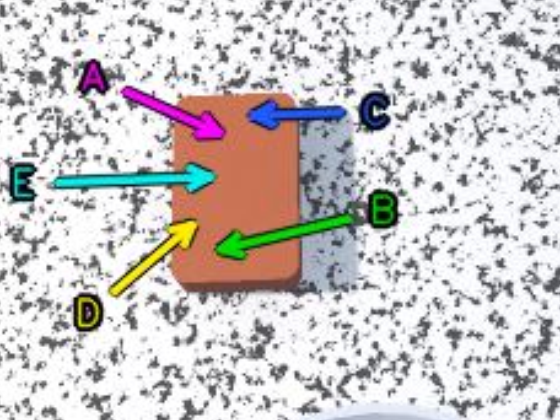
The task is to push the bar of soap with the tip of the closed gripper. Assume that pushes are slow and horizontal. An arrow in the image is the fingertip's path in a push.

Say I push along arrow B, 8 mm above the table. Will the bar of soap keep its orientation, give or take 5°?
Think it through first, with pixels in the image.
The push goes from (348, 218) to (220, 249).
In the image, it goes mostly left.
The center of mass is at (237, 192).
The push's line passes below the center of mass.
Pushing left, below the center of mass, turns it clockwise.
Answer: No
